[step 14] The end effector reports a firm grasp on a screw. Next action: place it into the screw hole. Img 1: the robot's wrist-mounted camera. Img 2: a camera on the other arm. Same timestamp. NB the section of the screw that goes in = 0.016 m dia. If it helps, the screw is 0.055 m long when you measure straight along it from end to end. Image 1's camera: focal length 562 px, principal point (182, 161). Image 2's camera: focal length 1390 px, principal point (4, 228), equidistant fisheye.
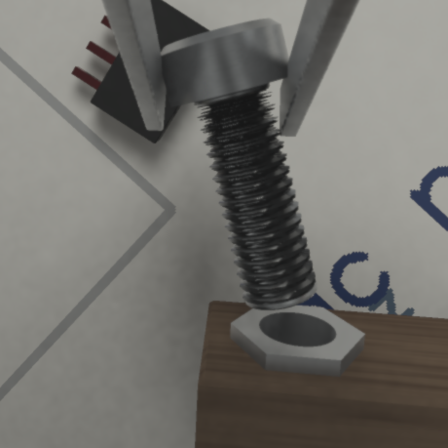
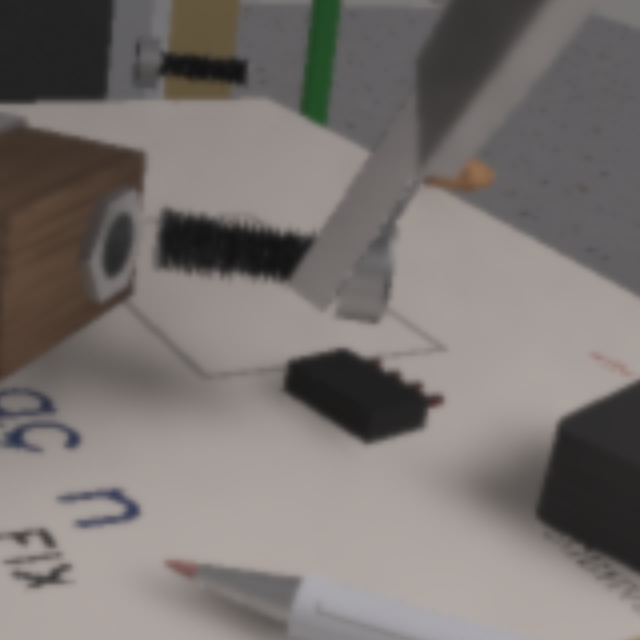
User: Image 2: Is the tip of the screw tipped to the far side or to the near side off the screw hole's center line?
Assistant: near side
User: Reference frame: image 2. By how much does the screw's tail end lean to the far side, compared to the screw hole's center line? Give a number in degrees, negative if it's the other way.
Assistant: 16
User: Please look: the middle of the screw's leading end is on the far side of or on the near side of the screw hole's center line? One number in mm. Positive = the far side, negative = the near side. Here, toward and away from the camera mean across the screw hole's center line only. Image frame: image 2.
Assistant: 3
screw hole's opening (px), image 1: (297, 328)
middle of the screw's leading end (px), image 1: (281, 294)
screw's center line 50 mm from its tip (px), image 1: (222, 57)
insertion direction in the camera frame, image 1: [-0.04, 0.99, 0.16]
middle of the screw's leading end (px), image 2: (159, 238)
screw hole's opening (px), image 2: (118, 245)
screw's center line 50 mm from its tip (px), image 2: (370, 268)
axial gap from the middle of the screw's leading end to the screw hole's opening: 8 mm
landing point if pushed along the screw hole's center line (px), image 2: (127, 230)
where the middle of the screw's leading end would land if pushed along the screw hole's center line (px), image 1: (278, 332)
